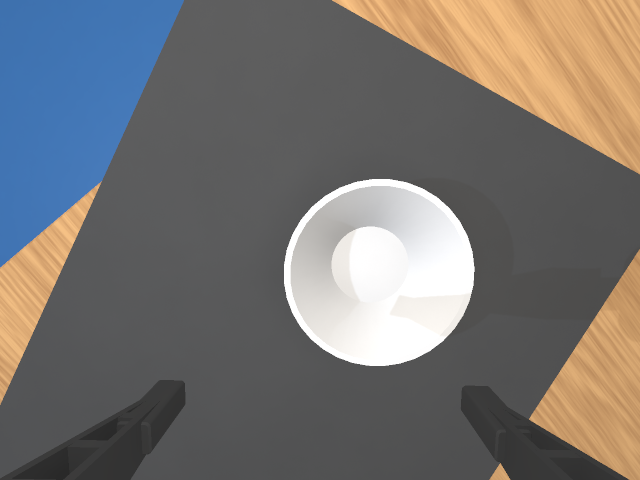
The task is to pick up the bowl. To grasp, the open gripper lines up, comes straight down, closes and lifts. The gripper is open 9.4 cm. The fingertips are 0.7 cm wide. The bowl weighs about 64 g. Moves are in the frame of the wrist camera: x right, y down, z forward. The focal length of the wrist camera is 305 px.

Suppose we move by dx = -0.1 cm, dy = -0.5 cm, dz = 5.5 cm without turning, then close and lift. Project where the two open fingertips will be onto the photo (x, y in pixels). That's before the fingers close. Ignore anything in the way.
[229, 330] and [410, 333]

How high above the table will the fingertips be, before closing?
4.4 cm

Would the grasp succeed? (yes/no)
no

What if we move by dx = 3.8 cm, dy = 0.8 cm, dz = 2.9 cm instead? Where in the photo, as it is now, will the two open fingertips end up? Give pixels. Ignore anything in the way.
[301, 378] and [517, 382]

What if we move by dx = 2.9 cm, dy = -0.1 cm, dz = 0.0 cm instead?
[271, 389] and [547, 394]
